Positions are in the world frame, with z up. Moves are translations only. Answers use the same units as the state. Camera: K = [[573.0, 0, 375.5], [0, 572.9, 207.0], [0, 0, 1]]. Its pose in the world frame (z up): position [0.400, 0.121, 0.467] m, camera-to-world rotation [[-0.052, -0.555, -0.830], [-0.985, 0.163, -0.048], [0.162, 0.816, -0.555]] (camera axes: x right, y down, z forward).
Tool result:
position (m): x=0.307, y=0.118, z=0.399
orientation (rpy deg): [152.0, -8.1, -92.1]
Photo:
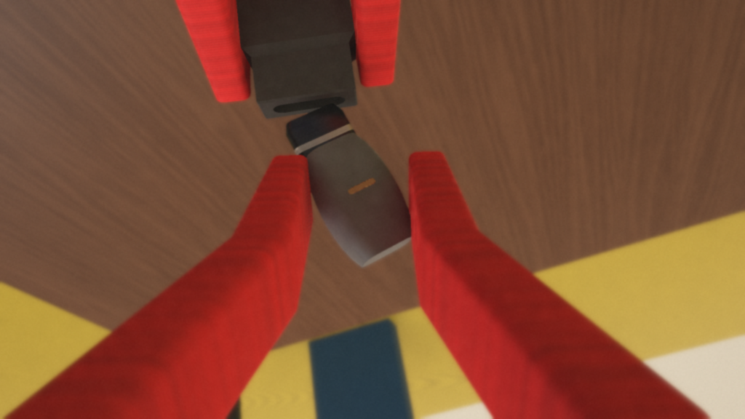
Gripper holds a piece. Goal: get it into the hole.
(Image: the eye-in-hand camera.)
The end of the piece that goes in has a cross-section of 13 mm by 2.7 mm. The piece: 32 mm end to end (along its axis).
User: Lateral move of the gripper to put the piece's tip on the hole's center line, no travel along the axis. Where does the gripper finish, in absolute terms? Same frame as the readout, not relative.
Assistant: x=0.307, y=0.118, z=0.399
